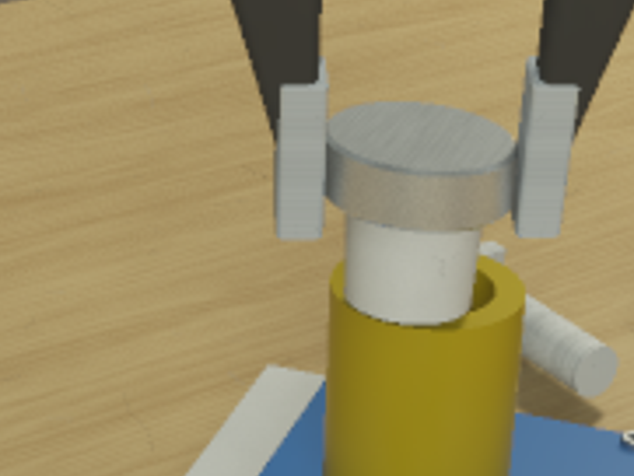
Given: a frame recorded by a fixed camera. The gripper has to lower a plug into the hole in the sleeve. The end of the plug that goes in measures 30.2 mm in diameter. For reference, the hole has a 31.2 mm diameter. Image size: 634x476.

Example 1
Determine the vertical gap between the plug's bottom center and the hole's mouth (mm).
2.4 mm

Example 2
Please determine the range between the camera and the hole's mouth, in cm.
56.9 cm

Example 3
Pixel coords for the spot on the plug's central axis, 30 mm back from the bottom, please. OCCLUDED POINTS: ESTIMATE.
[418, 168]

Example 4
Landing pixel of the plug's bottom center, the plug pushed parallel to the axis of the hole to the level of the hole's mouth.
[406, 306]

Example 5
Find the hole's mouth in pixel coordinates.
[428, 285]

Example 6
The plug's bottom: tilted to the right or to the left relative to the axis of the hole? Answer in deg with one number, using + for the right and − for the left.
-1

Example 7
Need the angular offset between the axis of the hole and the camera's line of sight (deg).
65 deg

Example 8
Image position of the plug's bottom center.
[407, 296]

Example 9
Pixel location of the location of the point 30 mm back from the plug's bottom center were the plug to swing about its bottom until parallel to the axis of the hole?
[414, 169]

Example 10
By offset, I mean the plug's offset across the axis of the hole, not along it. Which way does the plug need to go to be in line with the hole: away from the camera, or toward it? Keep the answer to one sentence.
It needs to go away from the camera.

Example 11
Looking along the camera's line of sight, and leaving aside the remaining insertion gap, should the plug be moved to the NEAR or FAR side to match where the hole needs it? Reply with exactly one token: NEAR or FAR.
FAR

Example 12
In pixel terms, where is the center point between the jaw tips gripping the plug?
[417, 222]

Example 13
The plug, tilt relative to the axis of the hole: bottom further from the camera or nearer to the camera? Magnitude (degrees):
Nearer, 2 deg

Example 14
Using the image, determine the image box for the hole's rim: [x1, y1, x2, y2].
[360, 256, 495, 316]

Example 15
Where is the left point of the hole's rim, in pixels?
[360, 280]
